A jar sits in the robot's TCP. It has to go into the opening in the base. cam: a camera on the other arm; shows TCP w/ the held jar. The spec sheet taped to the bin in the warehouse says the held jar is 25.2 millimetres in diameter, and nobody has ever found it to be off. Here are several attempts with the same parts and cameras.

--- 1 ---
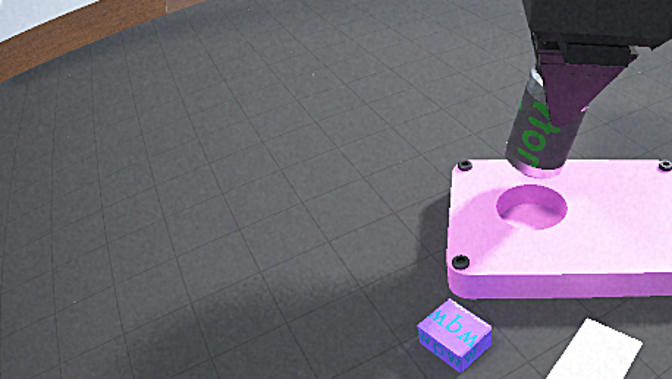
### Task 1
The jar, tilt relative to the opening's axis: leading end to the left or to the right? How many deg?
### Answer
15° left

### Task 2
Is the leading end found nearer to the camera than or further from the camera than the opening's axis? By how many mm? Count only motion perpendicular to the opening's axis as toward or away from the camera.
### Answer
14.1 mm further

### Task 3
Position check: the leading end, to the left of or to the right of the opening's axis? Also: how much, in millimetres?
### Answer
0.8 mm left
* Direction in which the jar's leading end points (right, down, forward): [-0.24, 0.72, 0.64]
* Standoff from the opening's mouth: 11.9 mm

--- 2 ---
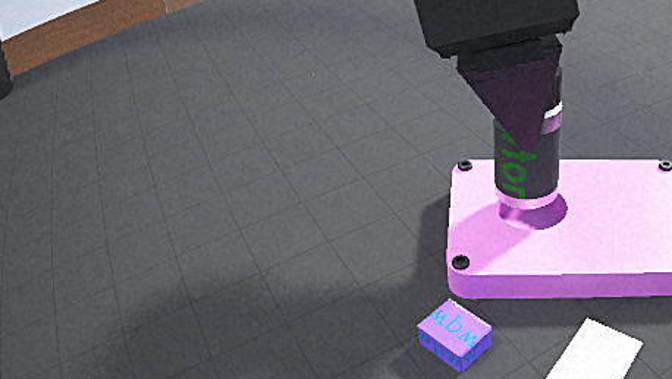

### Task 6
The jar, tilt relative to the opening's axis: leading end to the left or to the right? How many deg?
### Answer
1° right

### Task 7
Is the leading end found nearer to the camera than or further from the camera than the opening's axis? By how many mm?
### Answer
1.2 mm nearer

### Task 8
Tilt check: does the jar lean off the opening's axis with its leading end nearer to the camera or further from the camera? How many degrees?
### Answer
3° nearer

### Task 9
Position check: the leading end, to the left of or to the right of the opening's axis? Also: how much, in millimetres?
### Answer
2.6 mm left
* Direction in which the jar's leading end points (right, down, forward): [0.03, 0.79, 0.62]
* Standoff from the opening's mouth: 7.3 mm

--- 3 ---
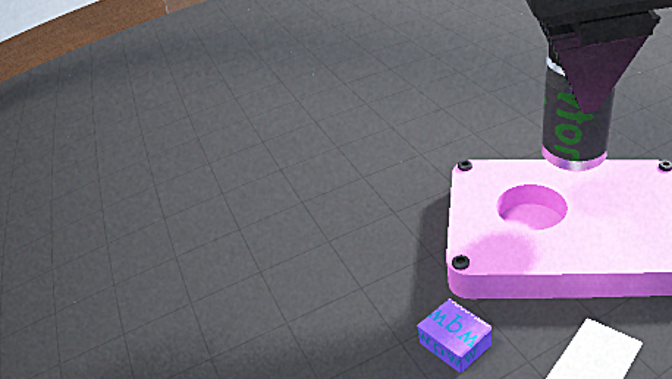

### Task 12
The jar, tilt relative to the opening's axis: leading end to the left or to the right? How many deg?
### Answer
0°

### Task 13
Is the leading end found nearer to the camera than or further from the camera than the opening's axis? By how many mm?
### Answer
2.8 mm further

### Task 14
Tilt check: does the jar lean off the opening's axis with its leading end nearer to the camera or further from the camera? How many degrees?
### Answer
1° further

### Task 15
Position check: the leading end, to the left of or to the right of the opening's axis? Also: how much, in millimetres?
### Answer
15.0 mm right
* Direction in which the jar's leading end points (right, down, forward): [0.01, 0.74, 0.68]
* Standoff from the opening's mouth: 25.3 mm
